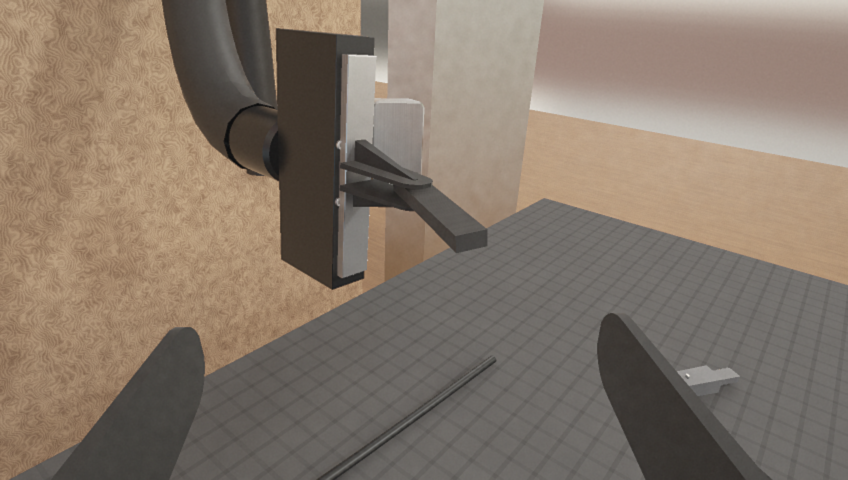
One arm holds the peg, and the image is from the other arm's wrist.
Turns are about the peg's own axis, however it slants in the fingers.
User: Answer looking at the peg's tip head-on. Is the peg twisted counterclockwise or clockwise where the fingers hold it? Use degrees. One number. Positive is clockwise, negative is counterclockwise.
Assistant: -9
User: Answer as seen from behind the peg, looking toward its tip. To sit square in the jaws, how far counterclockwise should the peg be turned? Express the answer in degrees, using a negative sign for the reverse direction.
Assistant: 9
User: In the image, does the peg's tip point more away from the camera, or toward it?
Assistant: Toward
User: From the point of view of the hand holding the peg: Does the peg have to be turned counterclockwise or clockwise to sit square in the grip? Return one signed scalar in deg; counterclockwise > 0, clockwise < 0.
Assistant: 9
